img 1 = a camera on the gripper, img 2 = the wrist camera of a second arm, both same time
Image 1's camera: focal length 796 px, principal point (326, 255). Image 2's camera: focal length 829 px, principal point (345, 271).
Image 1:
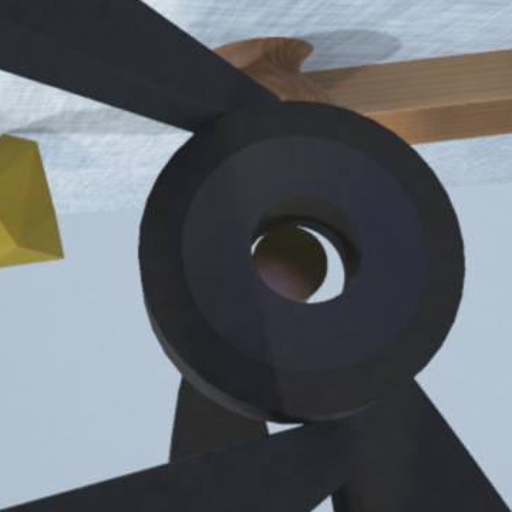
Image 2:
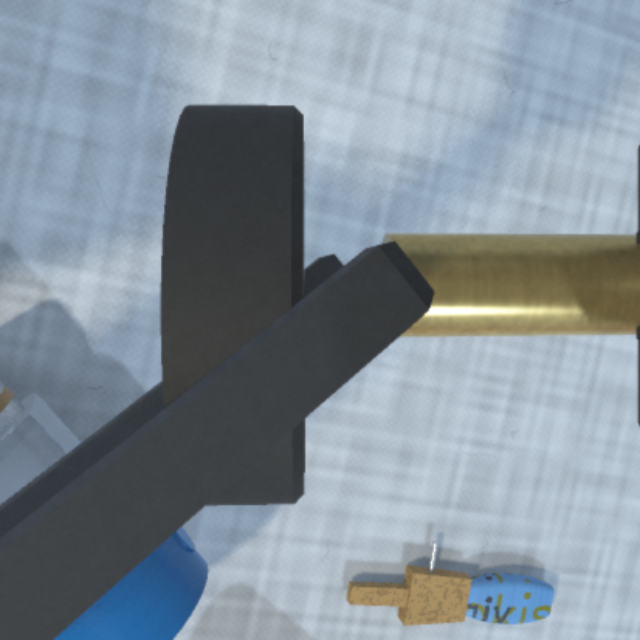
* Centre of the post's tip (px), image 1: (290, 263)
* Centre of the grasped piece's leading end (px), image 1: (294, 274)
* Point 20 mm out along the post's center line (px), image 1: (321, 217)
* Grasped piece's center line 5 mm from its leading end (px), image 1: (301, 261)
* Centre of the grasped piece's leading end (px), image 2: (304, 303)
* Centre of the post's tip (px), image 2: (386, 285)
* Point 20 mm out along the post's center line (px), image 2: (164, 285)
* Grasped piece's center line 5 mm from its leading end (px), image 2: (246, 303)
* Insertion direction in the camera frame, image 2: [0.99, 0.00, 0.11]
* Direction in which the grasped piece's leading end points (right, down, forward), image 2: [1.00, 0.00, 0.05]
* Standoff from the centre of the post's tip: 8 mm
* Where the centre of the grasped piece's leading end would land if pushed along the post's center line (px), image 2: (391, 302)
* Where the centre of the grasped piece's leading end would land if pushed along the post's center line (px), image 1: (284, 287)

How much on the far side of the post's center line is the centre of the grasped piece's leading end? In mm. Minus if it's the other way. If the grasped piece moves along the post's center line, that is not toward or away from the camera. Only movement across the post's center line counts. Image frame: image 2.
-3

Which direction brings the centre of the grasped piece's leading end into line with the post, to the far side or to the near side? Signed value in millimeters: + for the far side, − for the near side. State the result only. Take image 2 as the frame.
3

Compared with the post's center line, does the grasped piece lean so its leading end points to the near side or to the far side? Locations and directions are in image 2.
Near side

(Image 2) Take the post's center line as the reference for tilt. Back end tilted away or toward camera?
away
